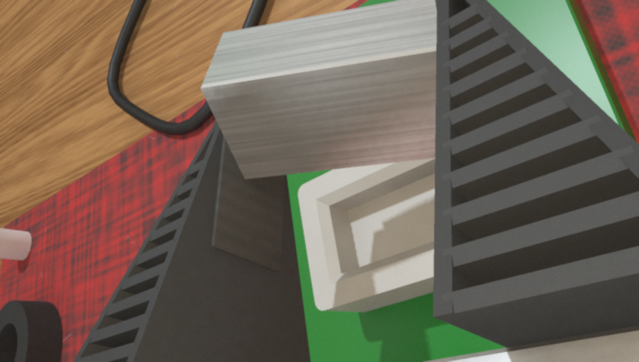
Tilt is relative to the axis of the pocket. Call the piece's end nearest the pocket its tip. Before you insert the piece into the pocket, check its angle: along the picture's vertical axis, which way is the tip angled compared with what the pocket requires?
Down
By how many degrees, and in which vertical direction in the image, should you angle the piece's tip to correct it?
36.2° up
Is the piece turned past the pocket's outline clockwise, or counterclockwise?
clockwise
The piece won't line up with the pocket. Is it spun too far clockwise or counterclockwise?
It's spun 3.3° too far clockwise.
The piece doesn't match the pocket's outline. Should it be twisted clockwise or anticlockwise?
anticlockwise
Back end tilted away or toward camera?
toward
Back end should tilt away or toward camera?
away
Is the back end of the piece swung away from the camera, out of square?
No
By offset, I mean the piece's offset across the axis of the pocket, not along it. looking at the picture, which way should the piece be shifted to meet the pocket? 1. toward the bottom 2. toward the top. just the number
1
